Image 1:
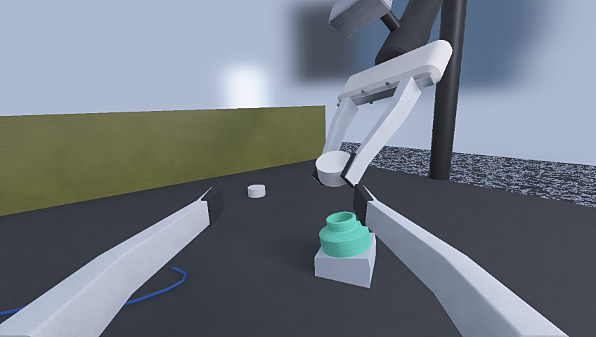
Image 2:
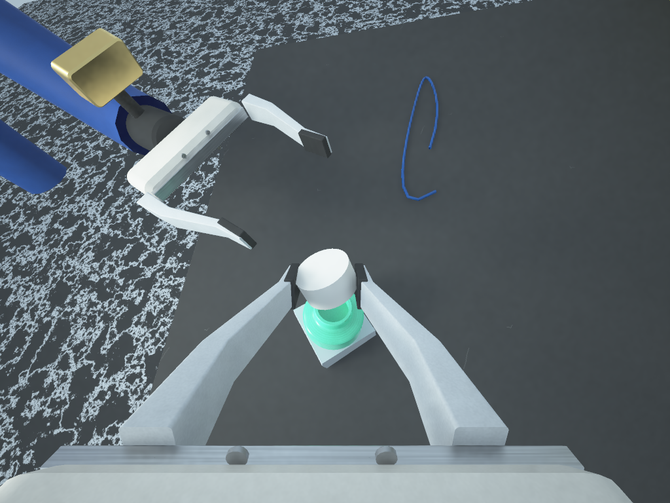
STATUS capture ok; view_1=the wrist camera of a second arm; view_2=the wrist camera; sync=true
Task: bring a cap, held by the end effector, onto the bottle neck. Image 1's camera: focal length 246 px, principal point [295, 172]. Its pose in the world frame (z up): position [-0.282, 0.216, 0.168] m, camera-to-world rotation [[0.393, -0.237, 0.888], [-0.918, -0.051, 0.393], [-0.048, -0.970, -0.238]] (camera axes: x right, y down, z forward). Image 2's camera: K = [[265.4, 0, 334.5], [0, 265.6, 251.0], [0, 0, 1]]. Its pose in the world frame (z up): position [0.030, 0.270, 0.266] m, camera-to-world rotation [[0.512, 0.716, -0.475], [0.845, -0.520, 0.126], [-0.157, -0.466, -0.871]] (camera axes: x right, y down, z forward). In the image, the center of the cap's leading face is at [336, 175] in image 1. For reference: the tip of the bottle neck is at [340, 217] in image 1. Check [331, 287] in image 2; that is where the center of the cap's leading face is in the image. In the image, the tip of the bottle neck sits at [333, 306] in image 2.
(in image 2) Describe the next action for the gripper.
Tilt the cap's rear end 21 deg to the right and 19 deg nearer to the camera, pivoting on its leading end. Move the cap 1 mm to the right and 5 mm further from the camera. Then push it straight on.

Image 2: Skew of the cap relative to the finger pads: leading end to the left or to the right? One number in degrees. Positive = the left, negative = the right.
-21
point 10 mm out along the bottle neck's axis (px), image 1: [338, 208]
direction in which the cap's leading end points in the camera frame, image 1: [0.23, 0.77, 0.60]
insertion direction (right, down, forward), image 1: [0.22, 0.96, 0.16]
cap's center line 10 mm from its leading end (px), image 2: [326, 277]
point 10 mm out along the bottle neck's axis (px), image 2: [333, 301]
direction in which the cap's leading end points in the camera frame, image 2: [0.36, 0.74, 0.57]
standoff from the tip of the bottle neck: 45 mm
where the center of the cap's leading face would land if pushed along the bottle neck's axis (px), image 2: [332, 312]
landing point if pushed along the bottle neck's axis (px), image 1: [344, 215]

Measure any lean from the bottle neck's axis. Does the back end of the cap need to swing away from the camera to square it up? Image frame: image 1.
Yes
